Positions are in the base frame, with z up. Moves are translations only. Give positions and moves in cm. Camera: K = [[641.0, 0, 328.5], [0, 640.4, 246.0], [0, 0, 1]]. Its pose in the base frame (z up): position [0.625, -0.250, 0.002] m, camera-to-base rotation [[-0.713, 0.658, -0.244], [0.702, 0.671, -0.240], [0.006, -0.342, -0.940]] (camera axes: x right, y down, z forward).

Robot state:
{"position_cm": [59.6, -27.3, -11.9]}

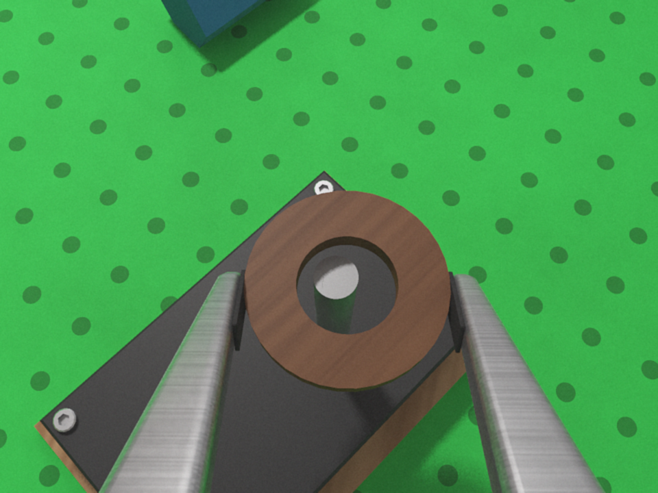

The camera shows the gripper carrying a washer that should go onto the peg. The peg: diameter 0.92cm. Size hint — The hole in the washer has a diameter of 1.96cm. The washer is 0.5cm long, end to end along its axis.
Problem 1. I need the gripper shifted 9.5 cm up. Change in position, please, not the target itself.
[0.0, 0.0, 9.5]
